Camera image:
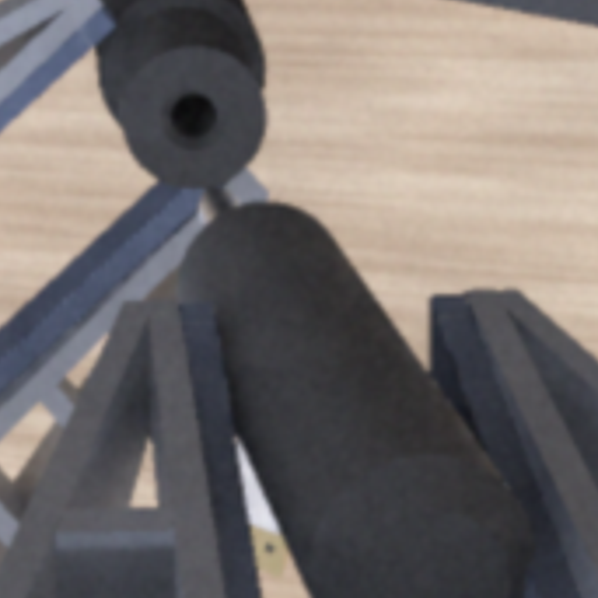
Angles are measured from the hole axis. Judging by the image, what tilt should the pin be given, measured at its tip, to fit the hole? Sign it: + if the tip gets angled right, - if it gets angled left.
6°
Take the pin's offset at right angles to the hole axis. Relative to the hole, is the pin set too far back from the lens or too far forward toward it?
Too far back from the lens, 3.1 mm.
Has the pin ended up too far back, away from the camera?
Yes
